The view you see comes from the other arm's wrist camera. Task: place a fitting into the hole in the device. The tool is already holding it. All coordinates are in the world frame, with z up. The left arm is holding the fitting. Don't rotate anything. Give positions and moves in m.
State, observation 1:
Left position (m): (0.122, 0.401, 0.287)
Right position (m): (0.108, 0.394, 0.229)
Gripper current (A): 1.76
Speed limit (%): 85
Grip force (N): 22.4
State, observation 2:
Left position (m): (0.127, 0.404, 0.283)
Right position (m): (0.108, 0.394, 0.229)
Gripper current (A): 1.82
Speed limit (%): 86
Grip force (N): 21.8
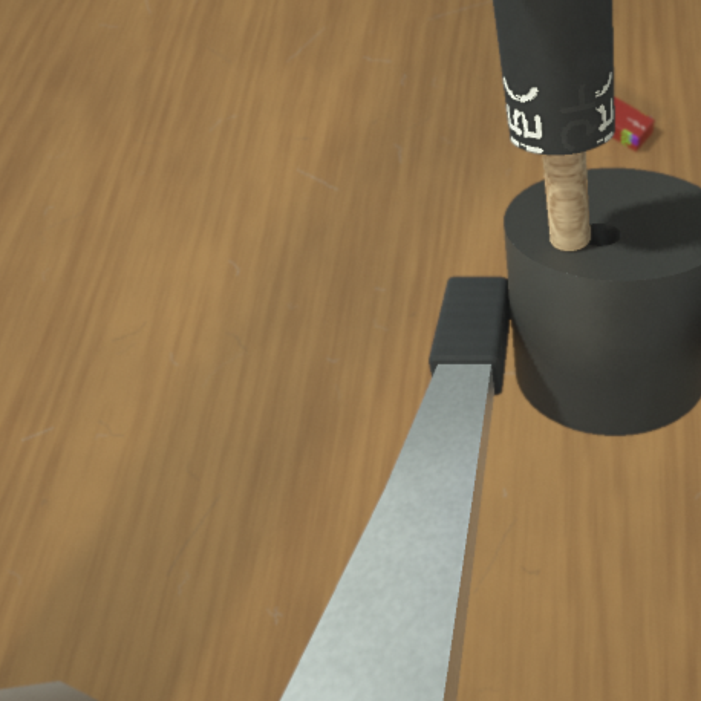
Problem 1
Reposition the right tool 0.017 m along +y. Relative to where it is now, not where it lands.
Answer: (0.000, 0.017, 0.000)
